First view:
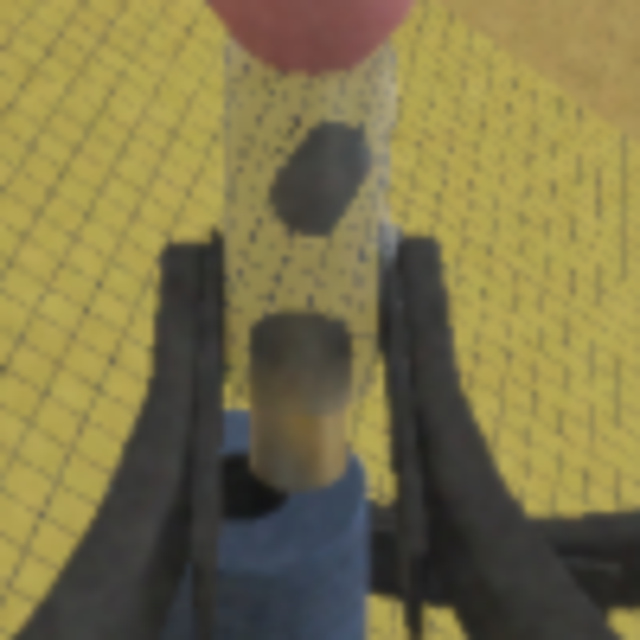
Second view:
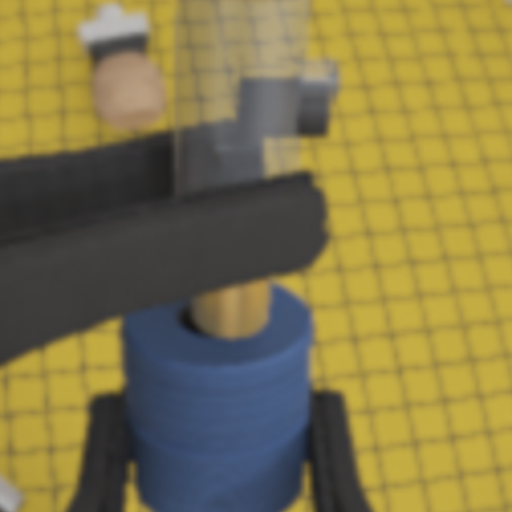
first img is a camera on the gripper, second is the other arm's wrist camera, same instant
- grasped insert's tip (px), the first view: [297, 462]
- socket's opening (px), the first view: [238, 485]
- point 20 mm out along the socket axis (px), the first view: [224, 271]
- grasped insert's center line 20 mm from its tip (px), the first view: [304, 238]
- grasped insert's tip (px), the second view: [230, 318]
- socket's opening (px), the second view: [216, 315]
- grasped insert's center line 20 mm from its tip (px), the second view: [237, 135]
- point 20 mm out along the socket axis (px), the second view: [214, 139]
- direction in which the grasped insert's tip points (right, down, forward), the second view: [-0.02, 0.84, 0.54]
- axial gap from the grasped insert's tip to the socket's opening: 2.4 mm
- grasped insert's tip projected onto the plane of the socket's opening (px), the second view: [230, 337]
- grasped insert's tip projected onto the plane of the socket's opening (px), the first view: [298, 485]

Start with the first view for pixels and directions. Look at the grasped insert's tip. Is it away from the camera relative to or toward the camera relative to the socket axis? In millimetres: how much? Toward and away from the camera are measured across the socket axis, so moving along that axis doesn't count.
0.3 mm toward

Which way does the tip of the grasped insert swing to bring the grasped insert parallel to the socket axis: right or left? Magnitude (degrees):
3° right

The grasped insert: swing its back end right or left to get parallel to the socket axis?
left

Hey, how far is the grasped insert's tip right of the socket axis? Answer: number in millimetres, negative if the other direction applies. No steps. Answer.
+4.7

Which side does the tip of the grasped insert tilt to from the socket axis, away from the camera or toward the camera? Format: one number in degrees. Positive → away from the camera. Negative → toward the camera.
-1
